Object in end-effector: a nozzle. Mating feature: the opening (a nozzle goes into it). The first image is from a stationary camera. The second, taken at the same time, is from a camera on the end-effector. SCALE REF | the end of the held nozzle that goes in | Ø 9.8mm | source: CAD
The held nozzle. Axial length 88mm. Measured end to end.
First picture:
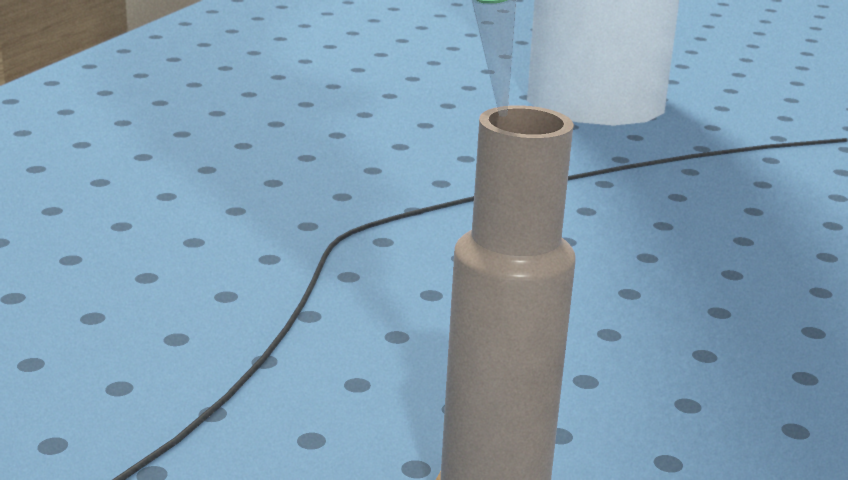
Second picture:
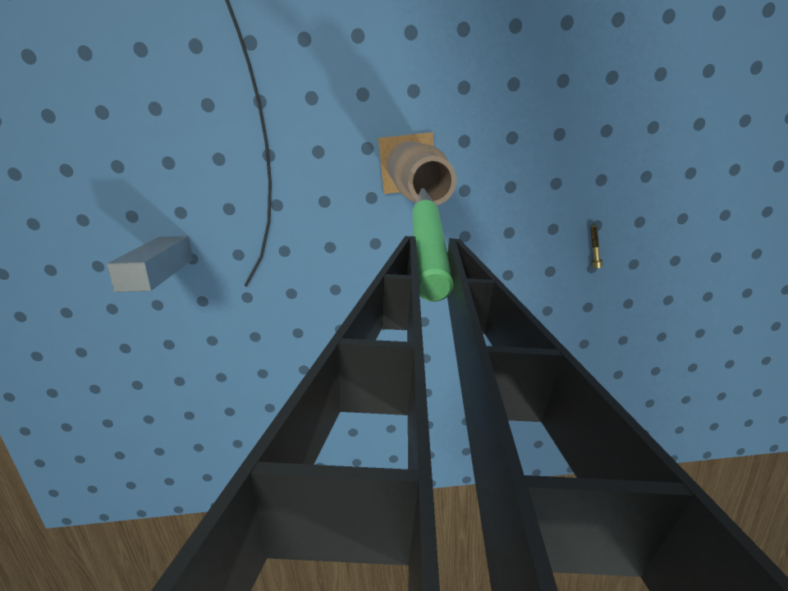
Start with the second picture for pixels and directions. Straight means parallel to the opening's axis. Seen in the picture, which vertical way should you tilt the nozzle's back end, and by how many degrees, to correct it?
Up, 9°

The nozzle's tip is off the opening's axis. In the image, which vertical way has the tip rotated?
Up

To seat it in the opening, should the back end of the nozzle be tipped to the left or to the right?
right

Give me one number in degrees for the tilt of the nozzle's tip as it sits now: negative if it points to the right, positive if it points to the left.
-5°

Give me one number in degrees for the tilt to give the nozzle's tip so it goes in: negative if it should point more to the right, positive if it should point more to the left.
+5°

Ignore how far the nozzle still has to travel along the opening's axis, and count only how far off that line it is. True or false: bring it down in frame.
False

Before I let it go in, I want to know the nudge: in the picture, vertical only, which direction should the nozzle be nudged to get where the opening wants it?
Up

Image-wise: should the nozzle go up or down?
Up

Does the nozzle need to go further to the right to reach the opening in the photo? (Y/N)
Y

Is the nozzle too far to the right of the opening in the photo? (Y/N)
N
